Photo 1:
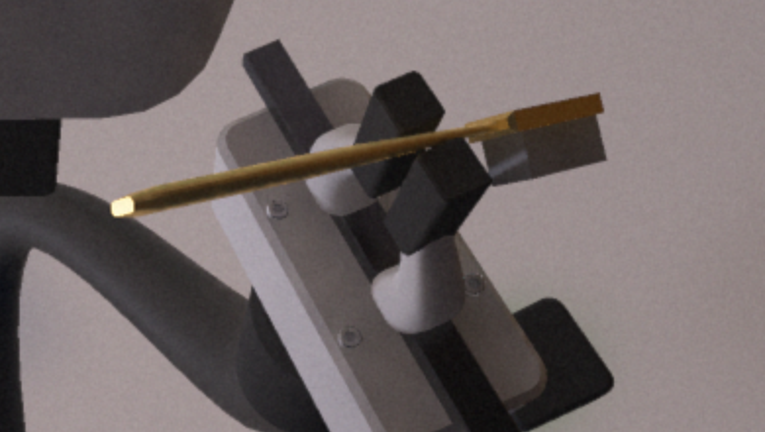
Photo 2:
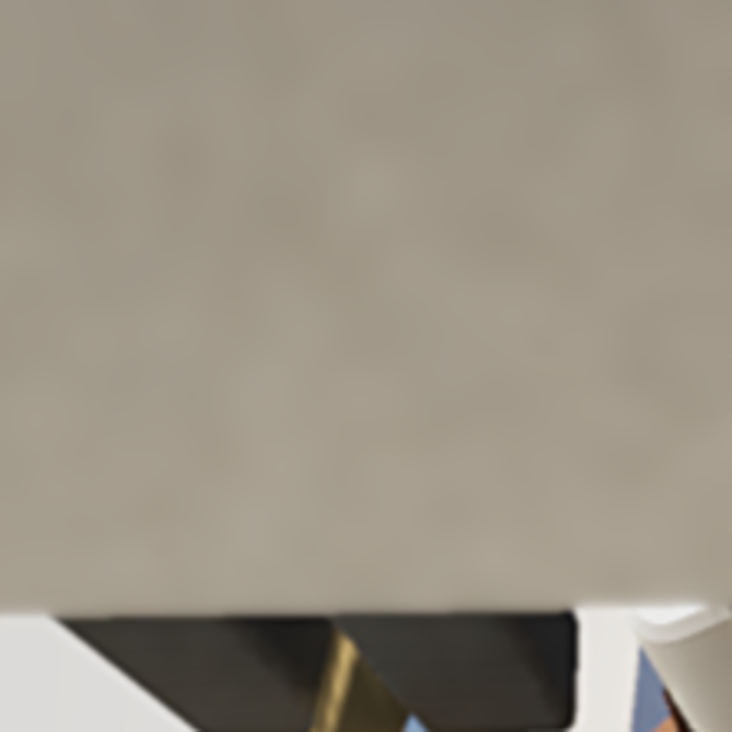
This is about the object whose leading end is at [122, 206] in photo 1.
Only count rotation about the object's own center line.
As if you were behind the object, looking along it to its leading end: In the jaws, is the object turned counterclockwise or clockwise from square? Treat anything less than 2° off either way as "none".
Counterclockwise
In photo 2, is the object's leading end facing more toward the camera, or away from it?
Away
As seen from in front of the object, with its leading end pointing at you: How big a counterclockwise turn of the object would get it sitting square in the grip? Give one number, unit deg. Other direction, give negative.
+24.6
